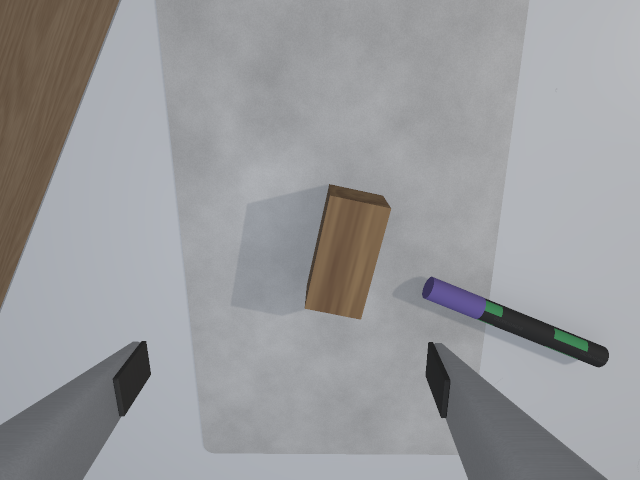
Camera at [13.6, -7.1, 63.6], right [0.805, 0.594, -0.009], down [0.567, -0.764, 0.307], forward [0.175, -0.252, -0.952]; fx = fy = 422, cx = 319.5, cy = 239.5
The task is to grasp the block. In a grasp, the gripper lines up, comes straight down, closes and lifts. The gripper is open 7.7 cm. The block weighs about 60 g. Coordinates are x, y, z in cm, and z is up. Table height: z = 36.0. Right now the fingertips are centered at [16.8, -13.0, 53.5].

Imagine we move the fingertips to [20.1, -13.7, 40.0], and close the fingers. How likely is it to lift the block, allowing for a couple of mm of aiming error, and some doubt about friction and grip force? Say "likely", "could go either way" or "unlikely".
unlikely
